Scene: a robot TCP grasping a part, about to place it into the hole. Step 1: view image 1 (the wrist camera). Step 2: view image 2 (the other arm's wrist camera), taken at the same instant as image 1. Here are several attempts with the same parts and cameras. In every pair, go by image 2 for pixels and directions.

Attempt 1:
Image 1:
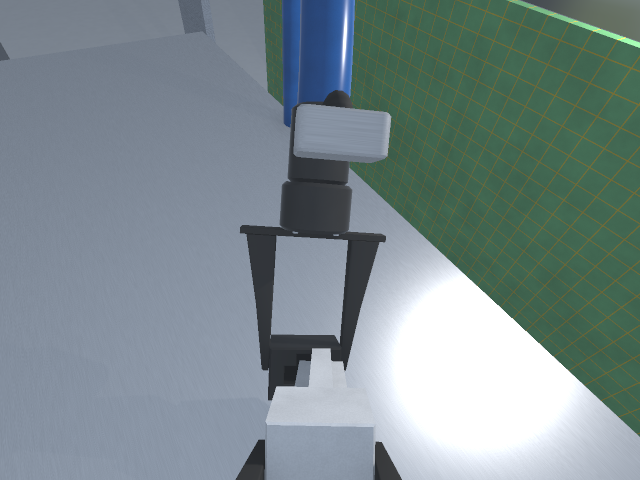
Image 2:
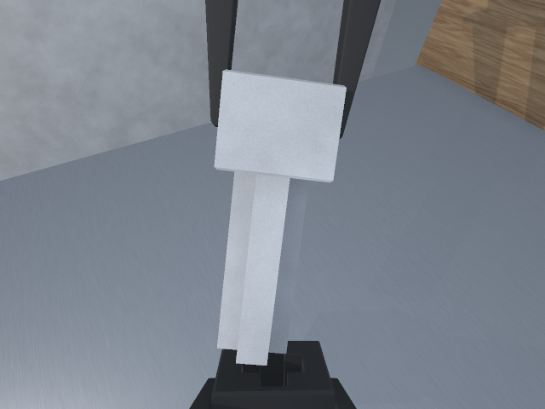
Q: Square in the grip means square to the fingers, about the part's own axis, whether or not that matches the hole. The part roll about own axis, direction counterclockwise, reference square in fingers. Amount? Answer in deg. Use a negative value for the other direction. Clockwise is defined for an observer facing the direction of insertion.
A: 0
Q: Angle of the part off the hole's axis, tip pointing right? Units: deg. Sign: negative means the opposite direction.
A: -6
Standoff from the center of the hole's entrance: 21 mm

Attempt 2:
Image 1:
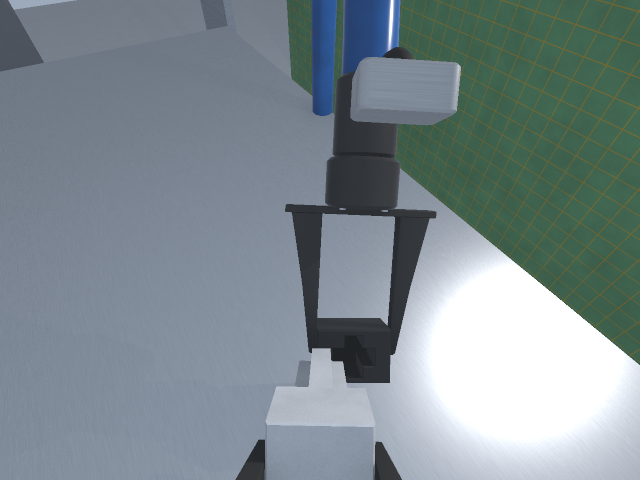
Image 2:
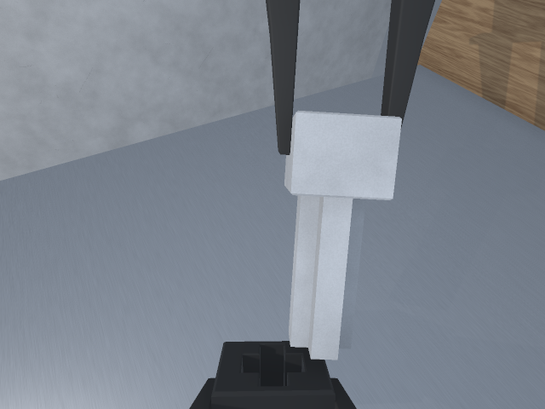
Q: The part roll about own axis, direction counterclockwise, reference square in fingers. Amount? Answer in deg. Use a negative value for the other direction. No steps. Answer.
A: 0
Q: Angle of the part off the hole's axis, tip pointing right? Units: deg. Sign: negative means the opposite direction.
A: -3
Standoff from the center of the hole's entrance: 9 mm

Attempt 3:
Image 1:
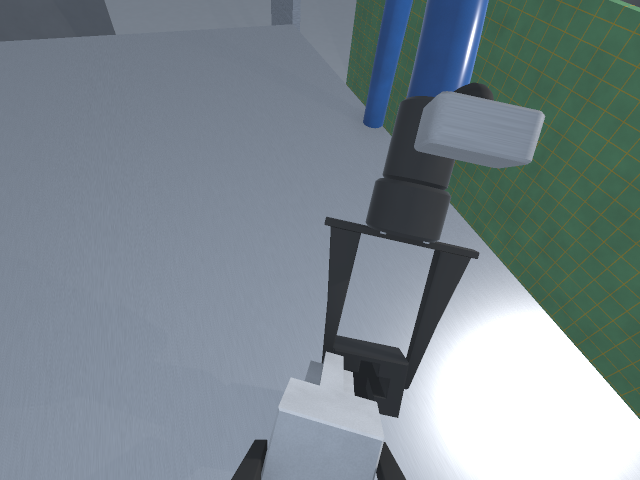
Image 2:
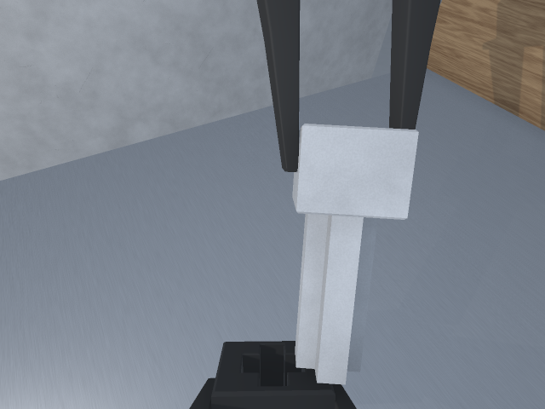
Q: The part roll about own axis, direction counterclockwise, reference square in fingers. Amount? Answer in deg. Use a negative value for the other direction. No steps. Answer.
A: -13
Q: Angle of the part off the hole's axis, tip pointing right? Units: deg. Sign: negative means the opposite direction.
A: -3
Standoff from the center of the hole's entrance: 2 mm
